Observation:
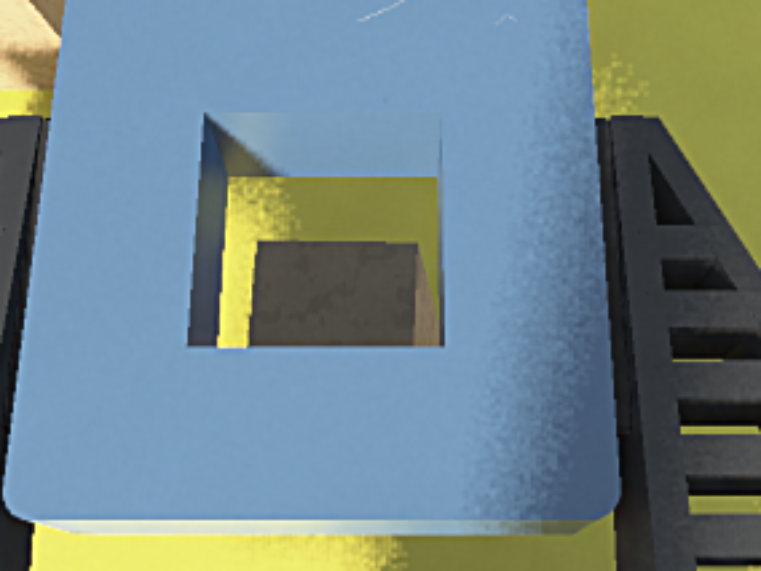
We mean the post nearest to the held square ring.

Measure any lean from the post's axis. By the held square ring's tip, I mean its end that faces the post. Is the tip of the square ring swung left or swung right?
It's swung left.
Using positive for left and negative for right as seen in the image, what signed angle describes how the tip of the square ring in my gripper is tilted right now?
5°
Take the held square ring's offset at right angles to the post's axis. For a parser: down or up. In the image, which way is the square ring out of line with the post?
up
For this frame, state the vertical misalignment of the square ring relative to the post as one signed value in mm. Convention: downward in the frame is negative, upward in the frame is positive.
+1.3 mm
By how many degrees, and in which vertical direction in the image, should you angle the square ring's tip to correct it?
2° up
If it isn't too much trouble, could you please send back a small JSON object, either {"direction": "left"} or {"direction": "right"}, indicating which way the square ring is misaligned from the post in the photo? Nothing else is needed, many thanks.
{"direction": "right"}
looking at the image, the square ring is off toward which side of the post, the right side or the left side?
the right side
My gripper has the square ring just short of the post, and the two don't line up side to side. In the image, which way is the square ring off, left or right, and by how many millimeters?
Right, 1.9 mm
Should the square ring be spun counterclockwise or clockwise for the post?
Clockwise
